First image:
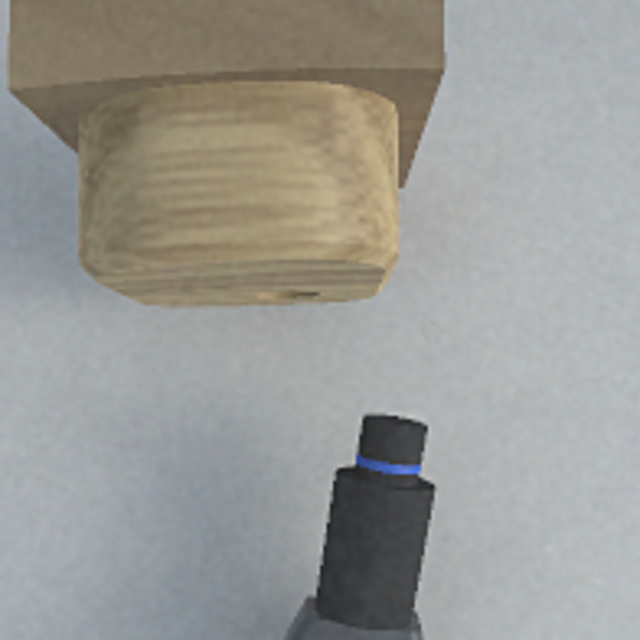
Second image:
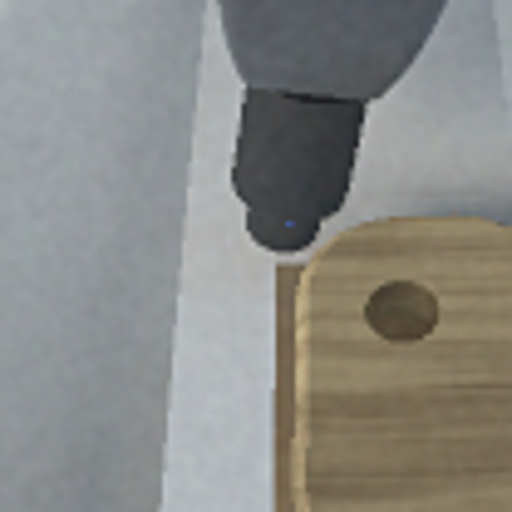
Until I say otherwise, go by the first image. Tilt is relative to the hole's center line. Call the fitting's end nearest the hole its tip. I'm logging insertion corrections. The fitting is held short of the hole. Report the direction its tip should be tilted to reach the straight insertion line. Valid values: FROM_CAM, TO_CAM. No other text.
FROM_CAM
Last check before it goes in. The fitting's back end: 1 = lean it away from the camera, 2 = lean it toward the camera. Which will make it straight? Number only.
2
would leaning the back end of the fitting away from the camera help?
no
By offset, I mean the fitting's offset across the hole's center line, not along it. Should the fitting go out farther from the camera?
No
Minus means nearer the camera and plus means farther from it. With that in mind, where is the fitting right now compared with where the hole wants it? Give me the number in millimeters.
+1.5 mm
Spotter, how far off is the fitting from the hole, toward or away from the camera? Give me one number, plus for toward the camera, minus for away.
-1.5 mm
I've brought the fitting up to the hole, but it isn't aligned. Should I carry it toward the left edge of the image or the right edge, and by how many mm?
The left edge, 11.0 mm
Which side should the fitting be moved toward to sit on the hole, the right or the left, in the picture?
left
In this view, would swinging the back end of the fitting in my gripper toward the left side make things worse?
Yes
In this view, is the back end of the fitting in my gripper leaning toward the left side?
Yes
